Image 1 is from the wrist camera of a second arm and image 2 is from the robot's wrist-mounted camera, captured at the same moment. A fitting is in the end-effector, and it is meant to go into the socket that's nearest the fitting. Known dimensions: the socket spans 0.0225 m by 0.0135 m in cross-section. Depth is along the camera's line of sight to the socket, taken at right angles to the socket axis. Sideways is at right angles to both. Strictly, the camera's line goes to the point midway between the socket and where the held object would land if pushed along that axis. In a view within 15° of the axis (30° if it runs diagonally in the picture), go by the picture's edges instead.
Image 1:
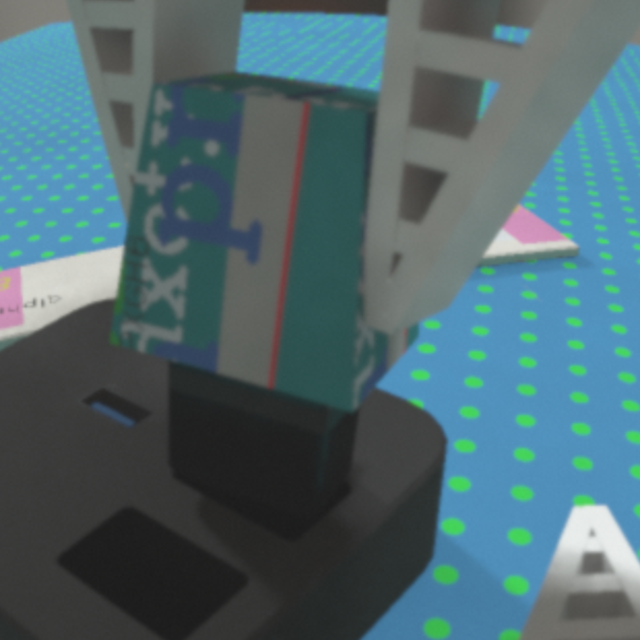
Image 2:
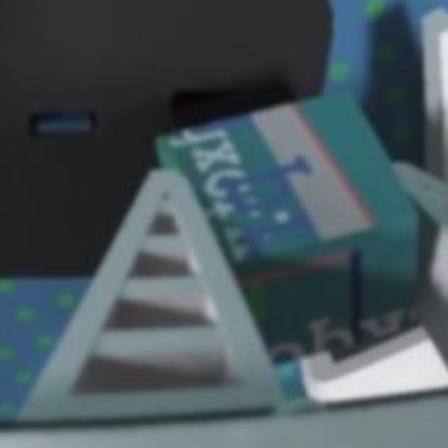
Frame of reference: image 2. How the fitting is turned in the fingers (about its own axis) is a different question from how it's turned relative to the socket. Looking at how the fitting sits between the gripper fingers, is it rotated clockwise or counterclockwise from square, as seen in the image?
Counterclockwise
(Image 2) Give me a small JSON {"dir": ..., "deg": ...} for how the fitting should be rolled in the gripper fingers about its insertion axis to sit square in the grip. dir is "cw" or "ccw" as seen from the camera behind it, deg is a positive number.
{"dir": "cw", "deg": 14}
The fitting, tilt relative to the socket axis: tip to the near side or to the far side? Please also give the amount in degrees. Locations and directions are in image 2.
Far side, 7 degrees
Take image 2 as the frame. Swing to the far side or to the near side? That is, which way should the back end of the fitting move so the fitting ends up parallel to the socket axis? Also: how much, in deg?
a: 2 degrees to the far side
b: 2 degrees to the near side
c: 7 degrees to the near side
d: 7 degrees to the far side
d
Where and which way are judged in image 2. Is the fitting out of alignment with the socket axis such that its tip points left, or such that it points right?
Left
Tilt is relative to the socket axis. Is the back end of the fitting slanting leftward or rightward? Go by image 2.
It slants rightward.
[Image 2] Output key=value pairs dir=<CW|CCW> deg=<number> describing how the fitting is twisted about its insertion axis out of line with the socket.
dir=CCW deg=14
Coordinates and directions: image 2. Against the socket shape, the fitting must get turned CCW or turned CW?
CW
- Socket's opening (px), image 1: [260, 481]
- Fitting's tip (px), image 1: [259, 472]
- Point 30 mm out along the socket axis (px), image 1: [248, 280]
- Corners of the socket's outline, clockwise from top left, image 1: [167, 474], [232, 428], [356, 487], [293, 544]
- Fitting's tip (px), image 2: [231, 126]
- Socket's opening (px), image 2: [229, 122]
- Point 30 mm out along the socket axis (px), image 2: [272, 230]
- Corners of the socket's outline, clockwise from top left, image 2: [171, 89], [294, 89], [282, 152], [165, 154]
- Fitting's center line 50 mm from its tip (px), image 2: [330, 295]
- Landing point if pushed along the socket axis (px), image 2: [229, 122]
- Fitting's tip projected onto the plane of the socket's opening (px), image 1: [260, 481]
